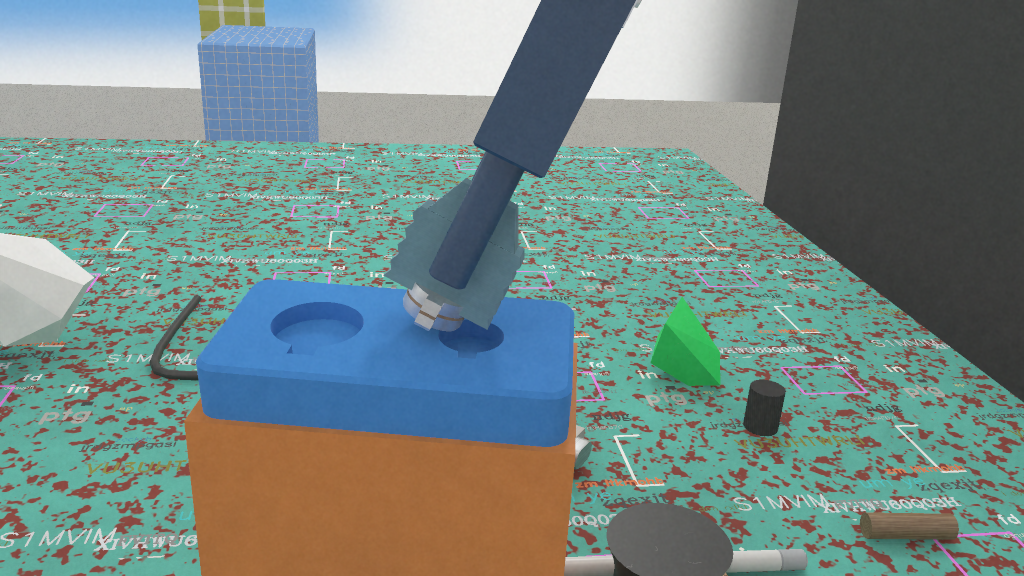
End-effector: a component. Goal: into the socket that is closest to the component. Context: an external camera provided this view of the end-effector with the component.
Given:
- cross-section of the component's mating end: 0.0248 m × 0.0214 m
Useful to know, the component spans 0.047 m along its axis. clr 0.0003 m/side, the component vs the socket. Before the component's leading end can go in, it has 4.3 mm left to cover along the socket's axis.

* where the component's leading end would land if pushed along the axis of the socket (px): x=430, y=325

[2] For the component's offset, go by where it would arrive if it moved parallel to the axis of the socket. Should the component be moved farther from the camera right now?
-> No

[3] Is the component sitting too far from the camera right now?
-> Yes
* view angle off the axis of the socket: 60°
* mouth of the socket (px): x=471, y=335

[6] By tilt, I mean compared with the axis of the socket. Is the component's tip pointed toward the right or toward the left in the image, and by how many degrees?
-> Toward the left, 24°

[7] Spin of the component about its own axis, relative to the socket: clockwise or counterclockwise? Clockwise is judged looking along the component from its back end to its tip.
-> clockwise

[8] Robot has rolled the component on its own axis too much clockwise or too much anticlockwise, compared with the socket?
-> clockwise

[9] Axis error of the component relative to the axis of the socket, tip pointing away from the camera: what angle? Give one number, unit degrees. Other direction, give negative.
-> -5

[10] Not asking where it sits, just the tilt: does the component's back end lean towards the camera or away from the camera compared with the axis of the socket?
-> away
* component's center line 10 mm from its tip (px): x=443, y=289
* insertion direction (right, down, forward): [-0.05, 0.89, 0.45]
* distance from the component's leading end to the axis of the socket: 15.2 mm
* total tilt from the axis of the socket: 24°
